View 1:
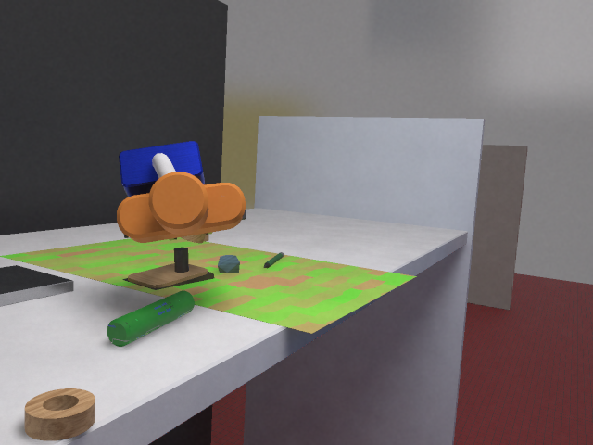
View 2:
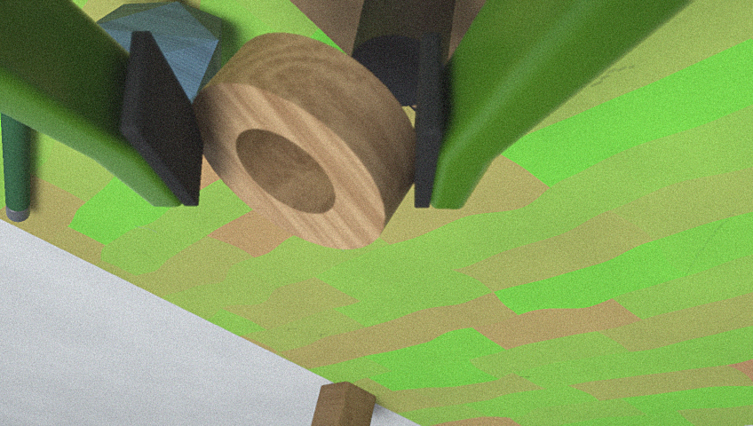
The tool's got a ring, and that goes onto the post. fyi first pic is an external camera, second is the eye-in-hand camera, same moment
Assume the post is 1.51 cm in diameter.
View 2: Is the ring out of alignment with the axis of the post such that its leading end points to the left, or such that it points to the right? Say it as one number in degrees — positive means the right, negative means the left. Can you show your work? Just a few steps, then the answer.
Leading end at (325, 121)
10 mm back along its center line: (288, 167)
If it were straight, that would be at (312, 174)
The difference has a component of 24.8 px to the left
At about 7.17 px/mm, that's 24.8 / 7.17 = 3.5 mm
Its back end leans asin(3.5 / 10) = 20° that way, so its leading end points to the right
Answer: 20
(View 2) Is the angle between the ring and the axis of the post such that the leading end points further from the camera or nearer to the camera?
nearer
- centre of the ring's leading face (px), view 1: (189, 237)
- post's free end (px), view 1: (181, 248)
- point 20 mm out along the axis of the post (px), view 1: (180, 230)
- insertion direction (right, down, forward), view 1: [0.00, 0.98, 0.18]
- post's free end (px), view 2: (397, 72)
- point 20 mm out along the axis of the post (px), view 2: (378, 172)
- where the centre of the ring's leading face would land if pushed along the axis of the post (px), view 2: (339, 64)
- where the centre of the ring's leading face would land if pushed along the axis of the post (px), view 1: (189, 248)
